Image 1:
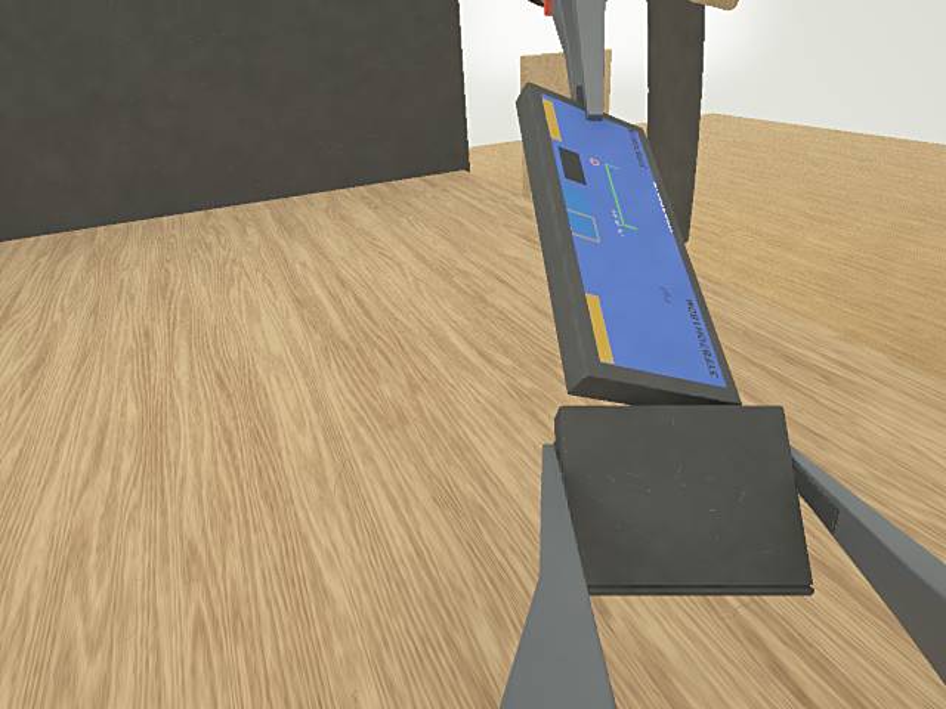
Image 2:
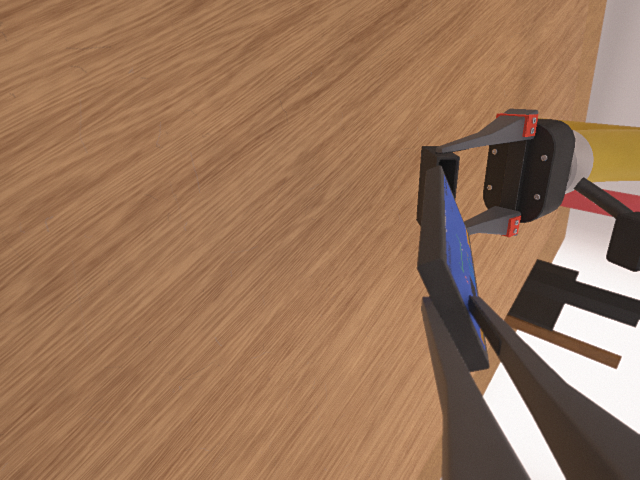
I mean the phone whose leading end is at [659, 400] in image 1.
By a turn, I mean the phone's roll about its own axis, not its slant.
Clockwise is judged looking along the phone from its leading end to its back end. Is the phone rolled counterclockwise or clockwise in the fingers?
clockwise
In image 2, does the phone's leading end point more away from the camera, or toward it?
away
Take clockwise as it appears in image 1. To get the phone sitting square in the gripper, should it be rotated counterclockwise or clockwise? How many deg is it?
counterclockwise, 27°
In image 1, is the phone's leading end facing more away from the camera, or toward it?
toward
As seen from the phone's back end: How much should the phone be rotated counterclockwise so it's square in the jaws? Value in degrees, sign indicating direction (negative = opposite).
-27
